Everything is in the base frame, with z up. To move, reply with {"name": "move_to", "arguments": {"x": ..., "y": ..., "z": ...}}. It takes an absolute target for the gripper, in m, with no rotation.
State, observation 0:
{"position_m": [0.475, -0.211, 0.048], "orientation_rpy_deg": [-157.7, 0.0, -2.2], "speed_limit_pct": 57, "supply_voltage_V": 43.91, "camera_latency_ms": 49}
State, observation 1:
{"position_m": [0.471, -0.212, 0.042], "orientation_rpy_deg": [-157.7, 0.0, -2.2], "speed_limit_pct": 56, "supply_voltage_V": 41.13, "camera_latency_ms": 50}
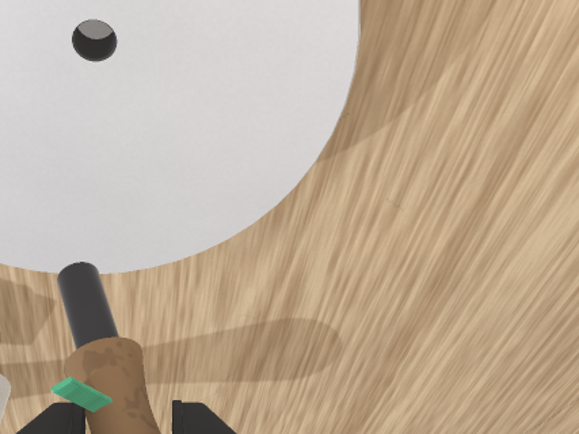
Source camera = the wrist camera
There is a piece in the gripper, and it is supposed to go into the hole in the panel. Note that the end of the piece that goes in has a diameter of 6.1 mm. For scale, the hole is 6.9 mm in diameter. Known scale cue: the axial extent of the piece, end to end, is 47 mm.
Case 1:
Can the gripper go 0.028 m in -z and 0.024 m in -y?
{"name": "move_to", "arguments": {"x": 0.471, "y": -0.236, "z": 0.014}}
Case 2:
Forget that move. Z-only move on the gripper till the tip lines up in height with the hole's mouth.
{"name": "move_to", "arguments": {"x": 0.471, "y": -0.212, "z": -0.006}}
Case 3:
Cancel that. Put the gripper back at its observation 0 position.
{"name": "move_to", "arguments": {"x": 0.475, "y": -0.211, "z": 0.048}}
